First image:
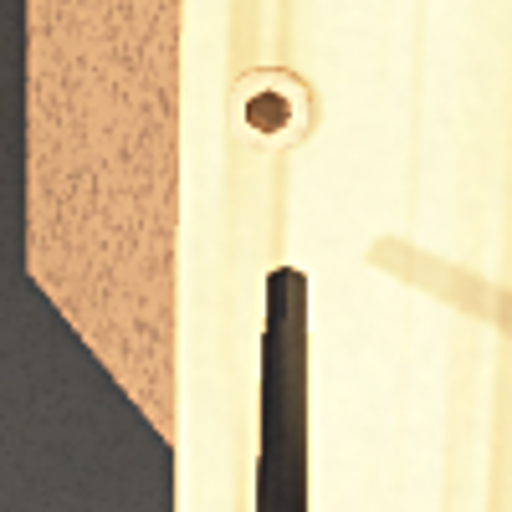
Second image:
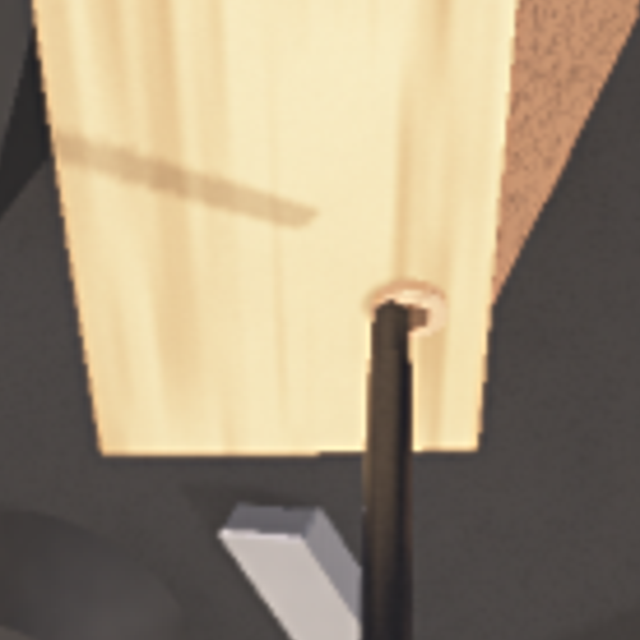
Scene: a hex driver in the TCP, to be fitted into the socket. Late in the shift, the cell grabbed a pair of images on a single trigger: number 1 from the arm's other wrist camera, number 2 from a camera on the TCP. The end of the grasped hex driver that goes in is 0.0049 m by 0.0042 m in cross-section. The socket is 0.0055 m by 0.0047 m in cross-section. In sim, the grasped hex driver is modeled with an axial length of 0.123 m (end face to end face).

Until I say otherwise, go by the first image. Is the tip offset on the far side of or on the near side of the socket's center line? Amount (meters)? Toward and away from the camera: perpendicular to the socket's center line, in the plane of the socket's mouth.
far side, 0.014 m
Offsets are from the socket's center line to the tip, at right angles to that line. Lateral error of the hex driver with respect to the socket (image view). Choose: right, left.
Right
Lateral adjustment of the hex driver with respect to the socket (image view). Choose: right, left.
Left
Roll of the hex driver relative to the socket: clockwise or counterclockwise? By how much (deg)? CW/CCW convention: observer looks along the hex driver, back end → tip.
Unclear from this view: somewhere between 24.0° clockwise and 3.0° counterclockwise. I'd look again from closer, or from another side.
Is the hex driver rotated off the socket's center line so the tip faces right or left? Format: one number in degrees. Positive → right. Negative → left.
-6.2
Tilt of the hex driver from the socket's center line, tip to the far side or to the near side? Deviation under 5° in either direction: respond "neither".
near side
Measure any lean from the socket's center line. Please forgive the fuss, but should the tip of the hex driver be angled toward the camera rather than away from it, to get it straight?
No
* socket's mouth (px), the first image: [268, 112]
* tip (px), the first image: [286, 282]
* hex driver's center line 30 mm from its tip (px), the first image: [283, 468]
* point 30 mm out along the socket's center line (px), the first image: [245, 191]
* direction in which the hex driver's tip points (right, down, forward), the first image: [-0.01, -0.45, 0.89]
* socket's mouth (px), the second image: [410, 317]
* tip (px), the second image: [391, 315]
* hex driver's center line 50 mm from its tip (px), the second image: [386, 626]
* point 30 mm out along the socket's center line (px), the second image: [424, 522]
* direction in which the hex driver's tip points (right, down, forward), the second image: [-0.01, -0.45, 0.89]
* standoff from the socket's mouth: 0.012 m
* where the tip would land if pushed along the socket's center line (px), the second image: [387, 235]
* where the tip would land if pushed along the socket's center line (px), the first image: [293, 245]
